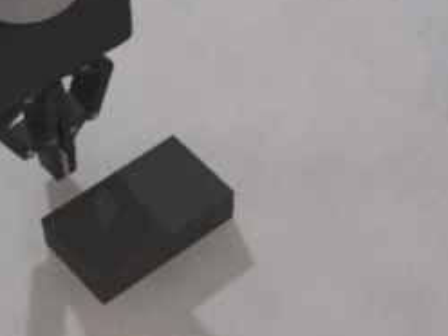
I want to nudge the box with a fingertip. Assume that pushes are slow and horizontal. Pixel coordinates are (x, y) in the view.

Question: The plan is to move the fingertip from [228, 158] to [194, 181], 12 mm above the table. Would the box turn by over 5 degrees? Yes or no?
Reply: No

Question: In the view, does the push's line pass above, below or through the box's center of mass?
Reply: Through it

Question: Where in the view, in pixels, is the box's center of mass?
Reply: [139, 217]
